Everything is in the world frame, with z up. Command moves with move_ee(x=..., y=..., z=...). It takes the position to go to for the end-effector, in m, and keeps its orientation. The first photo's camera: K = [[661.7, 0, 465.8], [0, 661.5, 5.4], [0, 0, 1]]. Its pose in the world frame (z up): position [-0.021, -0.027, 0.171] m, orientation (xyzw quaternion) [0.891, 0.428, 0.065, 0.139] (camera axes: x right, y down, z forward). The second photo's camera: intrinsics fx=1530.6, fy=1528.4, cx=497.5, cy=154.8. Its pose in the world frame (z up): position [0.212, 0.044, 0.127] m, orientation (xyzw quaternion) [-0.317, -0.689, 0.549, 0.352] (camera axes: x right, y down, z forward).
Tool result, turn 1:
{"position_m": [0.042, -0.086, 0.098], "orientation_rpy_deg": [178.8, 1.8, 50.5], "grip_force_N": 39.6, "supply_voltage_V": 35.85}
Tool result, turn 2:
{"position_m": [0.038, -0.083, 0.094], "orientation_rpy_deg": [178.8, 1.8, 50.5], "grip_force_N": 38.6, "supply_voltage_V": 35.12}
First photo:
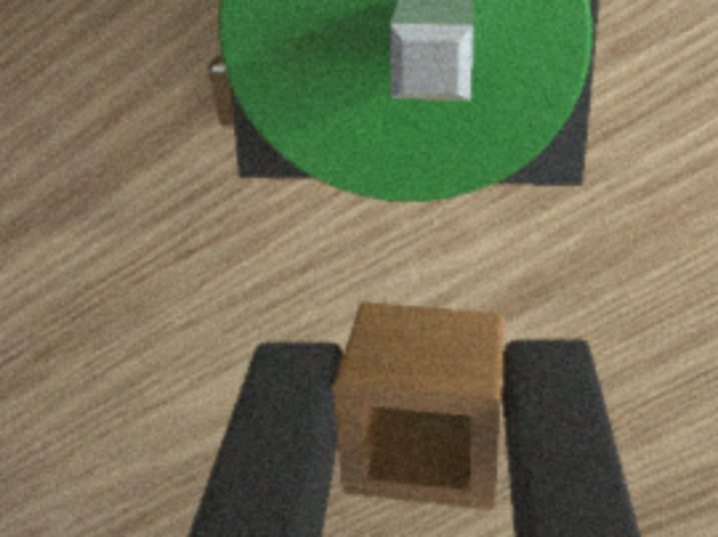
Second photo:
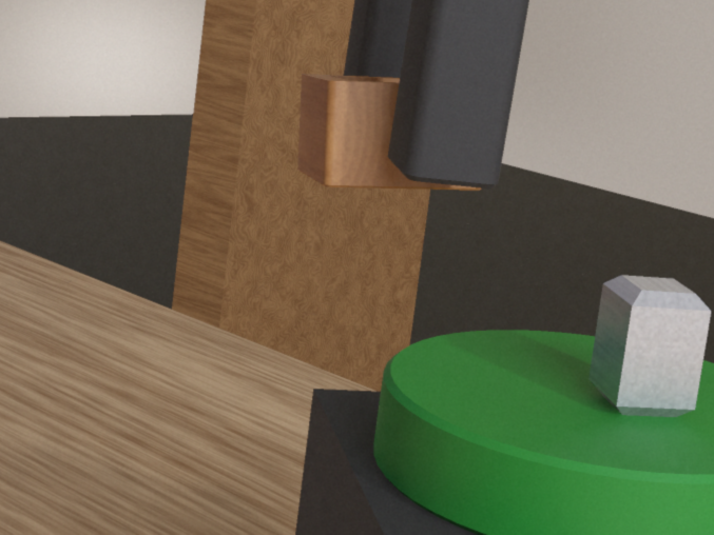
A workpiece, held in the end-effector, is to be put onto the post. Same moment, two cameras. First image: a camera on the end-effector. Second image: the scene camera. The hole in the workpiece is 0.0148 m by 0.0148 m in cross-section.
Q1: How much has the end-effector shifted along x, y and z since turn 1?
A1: [-0.004, 0.003, -0.004]

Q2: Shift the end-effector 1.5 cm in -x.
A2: move_ee(x=0.023, y=-0.083, z=0.094)

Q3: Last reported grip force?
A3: 38.6 N

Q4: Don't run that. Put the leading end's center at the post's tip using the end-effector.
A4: move_ee(x=0.003, y=-0.056, z=0.081)
